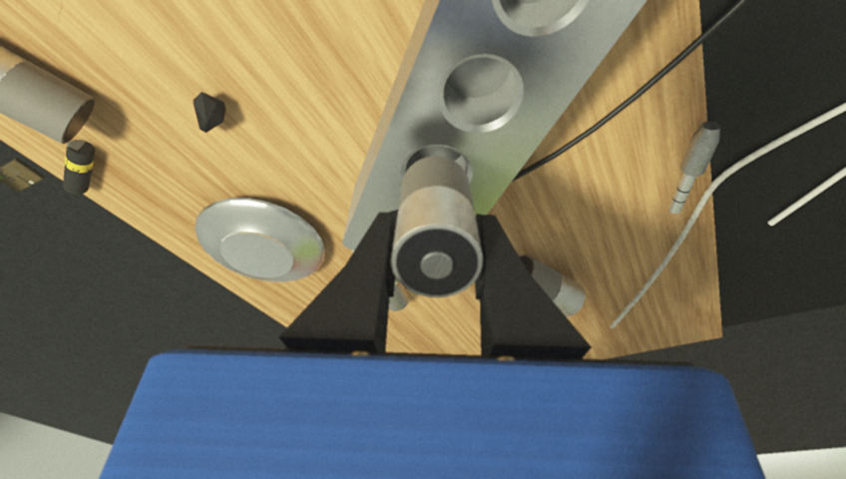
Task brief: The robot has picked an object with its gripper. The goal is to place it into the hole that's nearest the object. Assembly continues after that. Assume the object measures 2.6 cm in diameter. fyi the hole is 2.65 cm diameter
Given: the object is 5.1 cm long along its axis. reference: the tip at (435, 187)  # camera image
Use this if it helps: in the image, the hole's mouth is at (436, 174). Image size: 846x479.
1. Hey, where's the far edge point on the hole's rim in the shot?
(435, 197)
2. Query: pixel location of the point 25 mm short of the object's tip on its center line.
(436, 220)
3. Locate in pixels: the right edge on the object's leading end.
(469, 188)
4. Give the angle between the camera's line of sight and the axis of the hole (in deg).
39
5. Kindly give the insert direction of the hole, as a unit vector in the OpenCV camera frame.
[0.03, -0.75, 0.66]
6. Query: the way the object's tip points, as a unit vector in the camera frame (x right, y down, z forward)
[0.02, -0.54, 0.84]
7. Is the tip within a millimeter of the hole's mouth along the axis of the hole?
no
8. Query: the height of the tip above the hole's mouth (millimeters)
16.8
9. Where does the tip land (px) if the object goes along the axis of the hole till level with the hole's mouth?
(436, 160)
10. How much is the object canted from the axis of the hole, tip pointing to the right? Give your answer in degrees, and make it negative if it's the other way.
-1
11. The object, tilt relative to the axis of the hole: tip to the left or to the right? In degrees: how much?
1° left
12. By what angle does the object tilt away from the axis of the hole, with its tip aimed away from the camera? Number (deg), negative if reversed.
+16
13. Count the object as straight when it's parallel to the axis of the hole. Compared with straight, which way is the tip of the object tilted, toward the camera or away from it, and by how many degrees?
Away from the camera, 16°
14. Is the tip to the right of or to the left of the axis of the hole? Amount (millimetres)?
0.2 mm left
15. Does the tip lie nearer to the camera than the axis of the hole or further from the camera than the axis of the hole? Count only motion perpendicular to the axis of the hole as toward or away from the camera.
nearer
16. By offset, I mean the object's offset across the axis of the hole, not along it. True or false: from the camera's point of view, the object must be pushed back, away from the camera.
True
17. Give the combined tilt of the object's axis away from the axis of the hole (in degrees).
16
